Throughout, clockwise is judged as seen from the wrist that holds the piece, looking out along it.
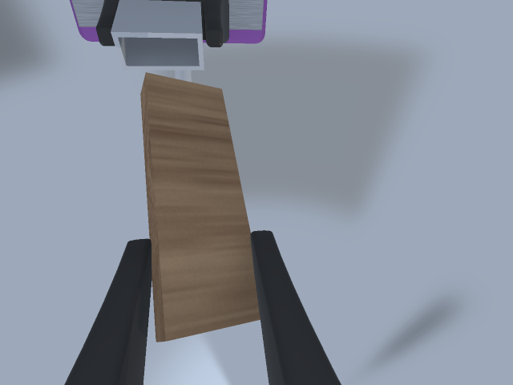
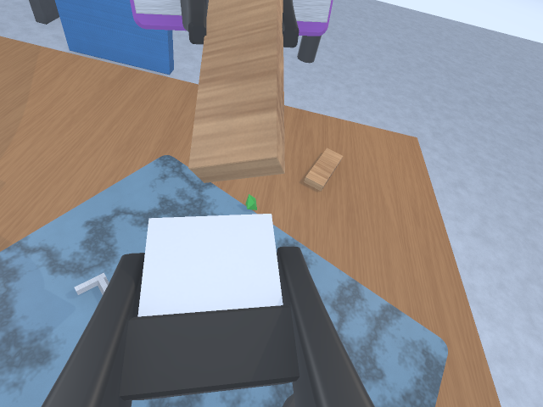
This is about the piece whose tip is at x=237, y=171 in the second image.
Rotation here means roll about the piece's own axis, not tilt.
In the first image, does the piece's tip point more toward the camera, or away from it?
Away
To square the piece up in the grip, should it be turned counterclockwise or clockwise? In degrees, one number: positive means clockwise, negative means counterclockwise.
-22
